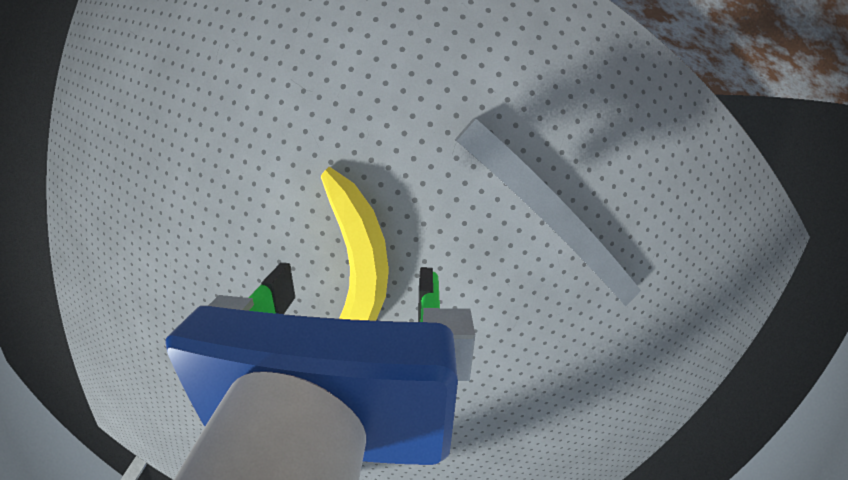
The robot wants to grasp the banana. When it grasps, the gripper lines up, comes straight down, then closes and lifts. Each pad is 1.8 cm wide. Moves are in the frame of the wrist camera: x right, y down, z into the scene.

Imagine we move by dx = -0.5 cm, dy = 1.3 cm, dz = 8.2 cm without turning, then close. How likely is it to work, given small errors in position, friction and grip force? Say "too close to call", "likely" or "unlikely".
too close to call
